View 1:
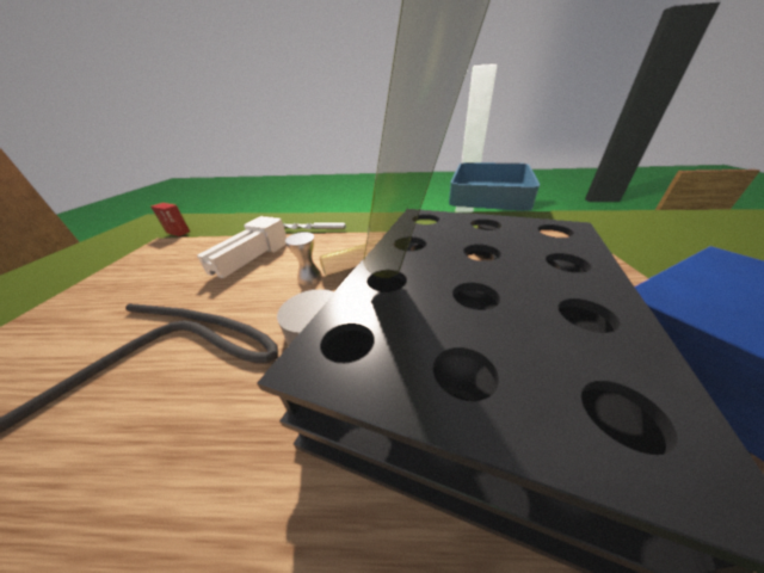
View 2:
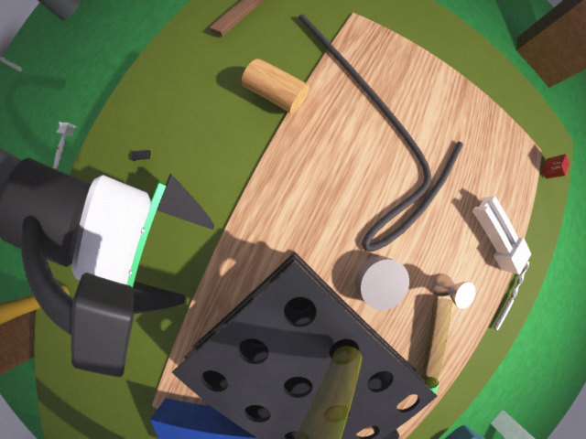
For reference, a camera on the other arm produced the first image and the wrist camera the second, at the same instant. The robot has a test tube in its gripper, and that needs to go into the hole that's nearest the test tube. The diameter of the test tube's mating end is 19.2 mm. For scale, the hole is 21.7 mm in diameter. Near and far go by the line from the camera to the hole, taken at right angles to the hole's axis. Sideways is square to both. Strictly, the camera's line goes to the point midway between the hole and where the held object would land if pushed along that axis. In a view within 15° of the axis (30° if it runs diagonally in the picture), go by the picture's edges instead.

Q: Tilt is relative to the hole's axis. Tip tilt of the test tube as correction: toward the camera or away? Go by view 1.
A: As correction, the tip should be tilted 17.9° toward the camera.
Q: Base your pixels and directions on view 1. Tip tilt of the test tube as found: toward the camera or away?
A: As found, the tip is tilted 17.9° away from the camera.
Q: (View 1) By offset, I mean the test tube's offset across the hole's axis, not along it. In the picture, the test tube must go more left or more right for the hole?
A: More right
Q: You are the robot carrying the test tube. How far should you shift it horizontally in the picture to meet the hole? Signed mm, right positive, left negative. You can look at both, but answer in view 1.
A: +2 mm
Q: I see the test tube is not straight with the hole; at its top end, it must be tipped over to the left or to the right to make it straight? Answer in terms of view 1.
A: It must be tipped to the left.
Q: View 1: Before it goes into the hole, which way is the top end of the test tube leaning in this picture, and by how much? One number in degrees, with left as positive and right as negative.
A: -11.7°
